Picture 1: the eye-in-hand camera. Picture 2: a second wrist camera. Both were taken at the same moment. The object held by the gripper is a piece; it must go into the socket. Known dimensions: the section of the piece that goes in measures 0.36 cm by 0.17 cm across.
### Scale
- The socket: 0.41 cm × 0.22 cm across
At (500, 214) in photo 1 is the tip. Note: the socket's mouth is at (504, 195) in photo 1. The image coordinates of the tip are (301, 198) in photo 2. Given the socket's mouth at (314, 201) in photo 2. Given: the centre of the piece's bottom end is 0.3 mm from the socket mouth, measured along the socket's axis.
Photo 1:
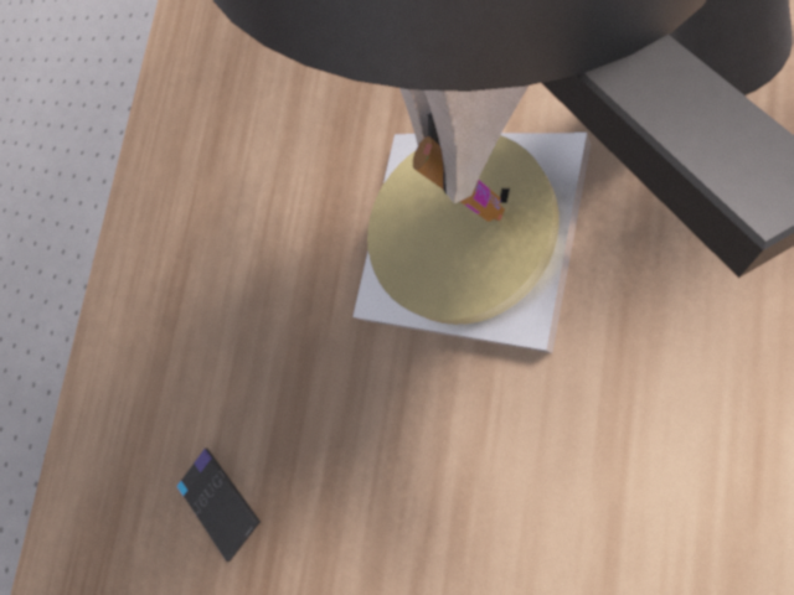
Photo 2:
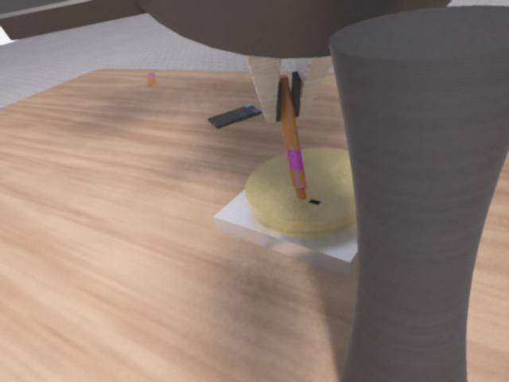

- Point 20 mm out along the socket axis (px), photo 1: (479, 165)
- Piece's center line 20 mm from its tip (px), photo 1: (472, 192)
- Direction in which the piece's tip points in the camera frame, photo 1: [0.48, 0.14, 0.86]
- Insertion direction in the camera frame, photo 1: [0.45, 0.22, 0.86]
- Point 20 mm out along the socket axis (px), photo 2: (310, 156)
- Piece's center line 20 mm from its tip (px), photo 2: (293, 151)
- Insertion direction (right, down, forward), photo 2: [0.16, 0.83, 0.54]
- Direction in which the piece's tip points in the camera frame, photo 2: [0.21, 0.85, 0.48]
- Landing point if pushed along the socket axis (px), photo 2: (302, 198)
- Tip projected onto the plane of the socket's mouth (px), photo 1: (500, 214)
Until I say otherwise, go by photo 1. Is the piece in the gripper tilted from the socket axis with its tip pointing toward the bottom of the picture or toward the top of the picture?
Up
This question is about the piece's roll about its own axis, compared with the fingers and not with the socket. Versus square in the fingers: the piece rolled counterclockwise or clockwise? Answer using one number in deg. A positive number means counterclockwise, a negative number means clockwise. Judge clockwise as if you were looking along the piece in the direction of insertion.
29
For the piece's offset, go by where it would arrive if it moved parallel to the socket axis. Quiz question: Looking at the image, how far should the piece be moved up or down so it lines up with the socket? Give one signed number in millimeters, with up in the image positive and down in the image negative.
+5 mm
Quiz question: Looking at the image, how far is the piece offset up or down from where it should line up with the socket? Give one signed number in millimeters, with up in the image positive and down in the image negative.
-5 mm
